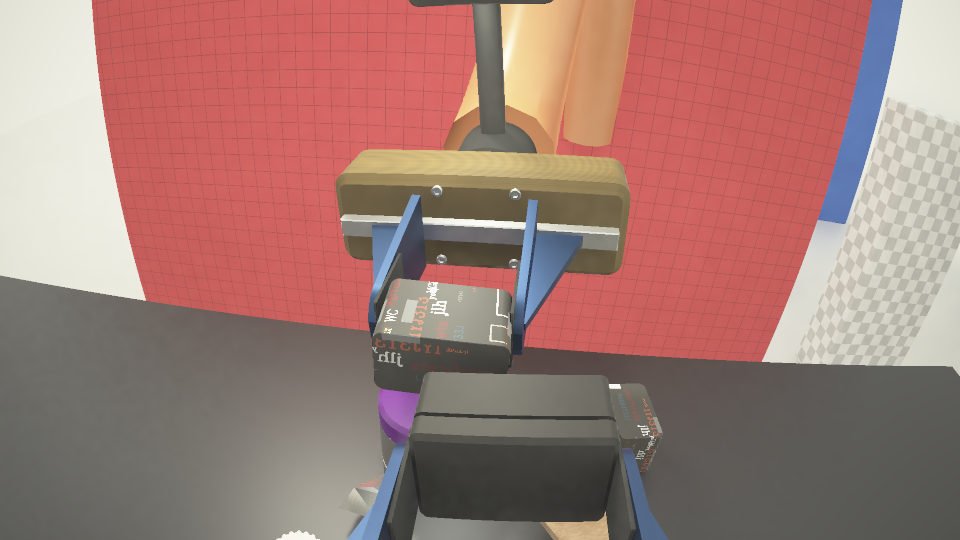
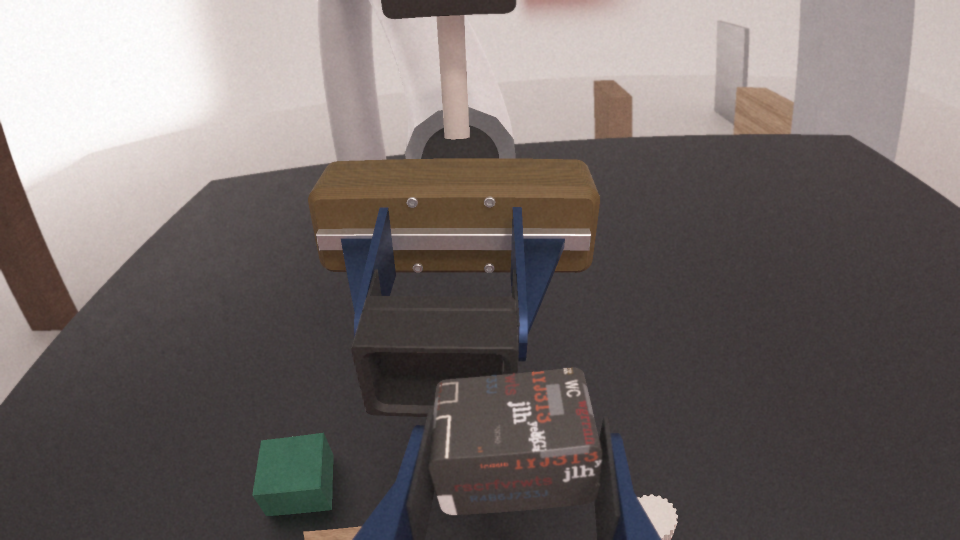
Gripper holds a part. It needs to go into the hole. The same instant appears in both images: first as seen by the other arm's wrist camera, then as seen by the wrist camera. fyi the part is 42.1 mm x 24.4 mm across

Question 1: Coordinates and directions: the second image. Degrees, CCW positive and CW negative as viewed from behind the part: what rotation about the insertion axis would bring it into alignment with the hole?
-6.4°
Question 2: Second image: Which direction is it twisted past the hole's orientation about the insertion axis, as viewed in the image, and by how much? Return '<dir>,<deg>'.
counterclockwise,6.4
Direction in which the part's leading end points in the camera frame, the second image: [0.00, -0.49, 0.87]
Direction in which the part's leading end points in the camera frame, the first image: [-0.06, 0.54, -0.84]
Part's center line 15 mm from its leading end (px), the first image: (444,338)
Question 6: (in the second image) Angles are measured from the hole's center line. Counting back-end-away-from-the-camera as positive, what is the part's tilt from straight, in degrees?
-5.9 degrees
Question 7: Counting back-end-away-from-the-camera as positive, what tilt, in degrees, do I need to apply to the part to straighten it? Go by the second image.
5.9 degrees
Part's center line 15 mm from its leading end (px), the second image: (515,442)
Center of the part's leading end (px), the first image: (439,369)
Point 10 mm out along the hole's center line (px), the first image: (515,396)
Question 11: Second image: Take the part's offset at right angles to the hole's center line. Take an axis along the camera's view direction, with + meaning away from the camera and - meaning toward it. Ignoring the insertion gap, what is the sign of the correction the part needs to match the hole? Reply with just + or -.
+
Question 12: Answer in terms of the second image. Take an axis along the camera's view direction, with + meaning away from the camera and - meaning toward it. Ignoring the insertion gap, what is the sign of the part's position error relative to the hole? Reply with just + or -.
-
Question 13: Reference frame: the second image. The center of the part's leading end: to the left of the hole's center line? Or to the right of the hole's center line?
Right
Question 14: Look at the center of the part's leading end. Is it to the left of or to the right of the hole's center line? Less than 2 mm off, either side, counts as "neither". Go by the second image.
Right
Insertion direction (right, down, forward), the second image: [0.01, -0.57, 0.82]
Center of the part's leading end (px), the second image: (512,405)
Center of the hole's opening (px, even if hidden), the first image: (515,418)
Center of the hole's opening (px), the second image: (436,385)
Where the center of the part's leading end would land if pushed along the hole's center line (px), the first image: (433,398)
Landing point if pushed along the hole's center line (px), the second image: (511,371)
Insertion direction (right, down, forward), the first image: [-0.07, 0.45, -0.89]
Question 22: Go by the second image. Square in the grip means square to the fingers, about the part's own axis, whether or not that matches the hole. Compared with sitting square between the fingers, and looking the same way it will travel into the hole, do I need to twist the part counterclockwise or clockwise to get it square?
clockwise
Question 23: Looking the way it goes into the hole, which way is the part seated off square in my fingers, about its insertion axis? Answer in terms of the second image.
Counterclockwise
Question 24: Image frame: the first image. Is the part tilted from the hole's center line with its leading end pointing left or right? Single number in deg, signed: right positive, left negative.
+1.2
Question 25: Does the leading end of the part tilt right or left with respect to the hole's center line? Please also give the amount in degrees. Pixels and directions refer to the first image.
1.2° right
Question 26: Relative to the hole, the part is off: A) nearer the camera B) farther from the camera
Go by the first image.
A
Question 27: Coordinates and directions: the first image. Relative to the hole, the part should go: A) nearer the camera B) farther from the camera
B
